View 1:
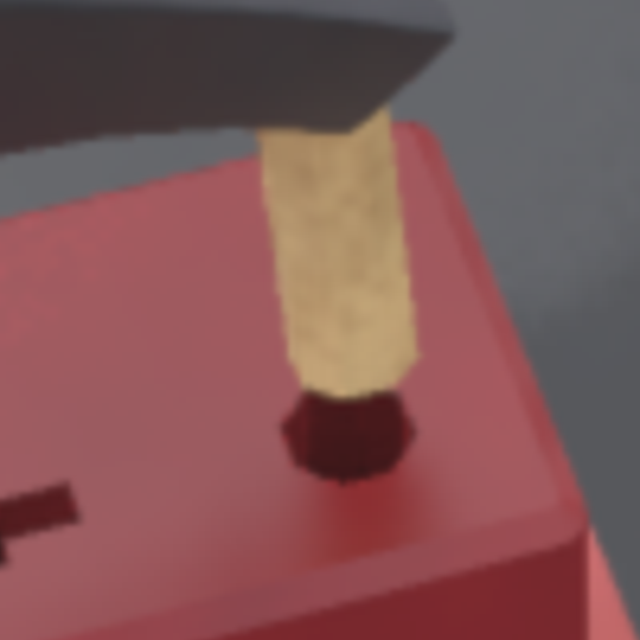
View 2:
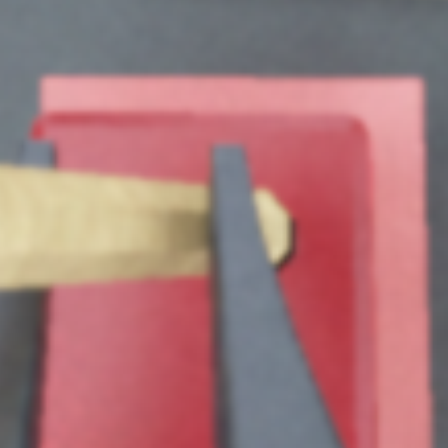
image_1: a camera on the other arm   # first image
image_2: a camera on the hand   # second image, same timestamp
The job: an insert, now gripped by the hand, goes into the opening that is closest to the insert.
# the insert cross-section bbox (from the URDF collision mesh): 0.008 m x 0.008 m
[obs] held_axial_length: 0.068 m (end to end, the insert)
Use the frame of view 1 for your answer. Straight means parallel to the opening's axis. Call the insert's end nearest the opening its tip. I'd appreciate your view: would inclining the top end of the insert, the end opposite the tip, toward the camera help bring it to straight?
Yes
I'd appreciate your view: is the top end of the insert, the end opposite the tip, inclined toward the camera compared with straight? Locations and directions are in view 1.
No
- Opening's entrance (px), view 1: (347, 430)
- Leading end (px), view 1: (353, 356)
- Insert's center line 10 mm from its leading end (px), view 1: (337, 236)
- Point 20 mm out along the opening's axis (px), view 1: (329, 238)
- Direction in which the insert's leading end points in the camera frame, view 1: [0.04, 0.67, 0.74]
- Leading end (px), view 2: (251, 230)
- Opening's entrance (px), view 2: (258, 237)
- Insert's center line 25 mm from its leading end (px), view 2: (164, 229)
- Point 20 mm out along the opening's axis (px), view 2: (239, 241)
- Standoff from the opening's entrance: 7.6 mm
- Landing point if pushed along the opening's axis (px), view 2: (258, 229)
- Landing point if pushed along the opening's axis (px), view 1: (360, 427)
